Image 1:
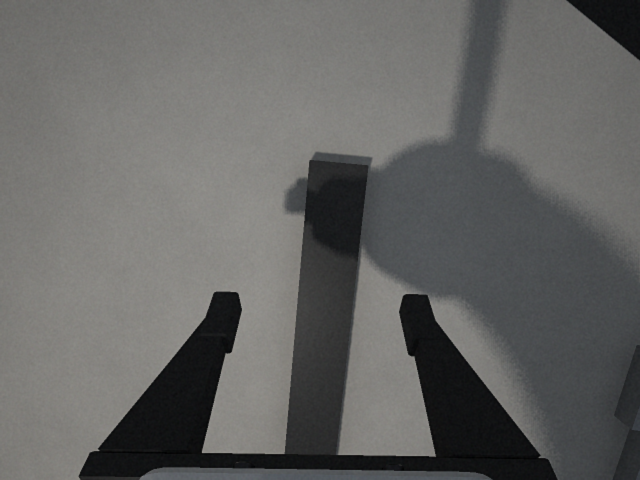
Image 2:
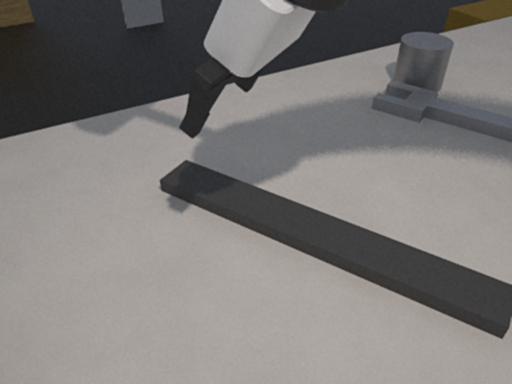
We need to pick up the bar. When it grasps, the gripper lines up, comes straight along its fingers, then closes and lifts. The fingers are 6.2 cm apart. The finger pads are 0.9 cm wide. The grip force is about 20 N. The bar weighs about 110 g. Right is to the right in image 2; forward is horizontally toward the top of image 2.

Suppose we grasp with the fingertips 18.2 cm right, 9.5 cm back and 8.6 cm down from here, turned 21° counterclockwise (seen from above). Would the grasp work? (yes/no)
no
